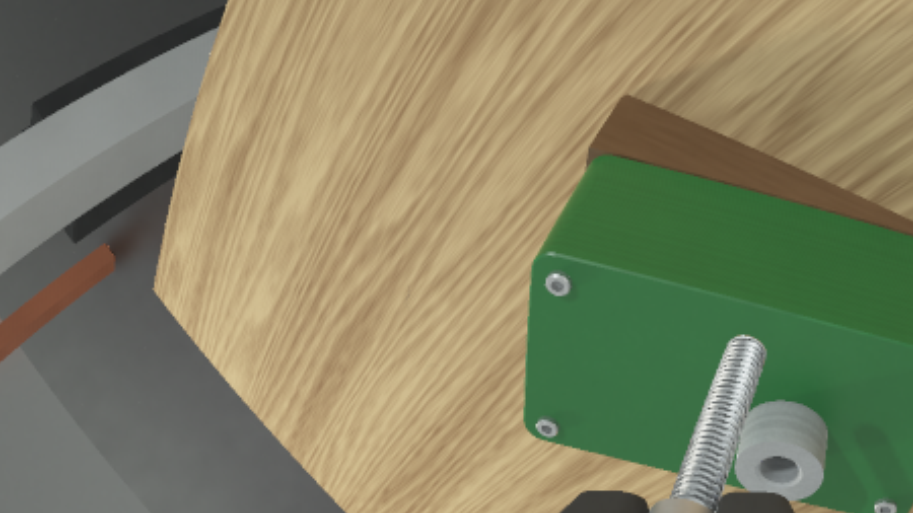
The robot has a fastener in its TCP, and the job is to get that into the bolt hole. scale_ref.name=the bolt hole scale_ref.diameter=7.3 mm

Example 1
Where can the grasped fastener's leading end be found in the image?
(747, 350)

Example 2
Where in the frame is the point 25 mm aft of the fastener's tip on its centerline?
(702, 477)

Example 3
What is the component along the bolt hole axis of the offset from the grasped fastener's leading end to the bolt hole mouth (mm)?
12 mm

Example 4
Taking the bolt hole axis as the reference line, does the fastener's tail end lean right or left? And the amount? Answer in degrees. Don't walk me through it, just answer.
left, 4.9°

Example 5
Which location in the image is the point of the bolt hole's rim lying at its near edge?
(781, 459)

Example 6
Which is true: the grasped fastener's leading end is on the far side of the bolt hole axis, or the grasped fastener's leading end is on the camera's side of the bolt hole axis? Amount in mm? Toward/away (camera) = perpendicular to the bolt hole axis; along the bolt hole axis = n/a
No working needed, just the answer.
camera's side, 38 mm

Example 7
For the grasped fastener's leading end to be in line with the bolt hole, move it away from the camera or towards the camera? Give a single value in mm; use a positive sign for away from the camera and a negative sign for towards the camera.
38

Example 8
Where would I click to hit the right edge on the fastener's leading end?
(766, 355)

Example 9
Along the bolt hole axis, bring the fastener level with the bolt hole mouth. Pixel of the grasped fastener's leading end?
(758, 298)

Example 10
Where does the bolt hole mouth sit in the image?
(778, 472)
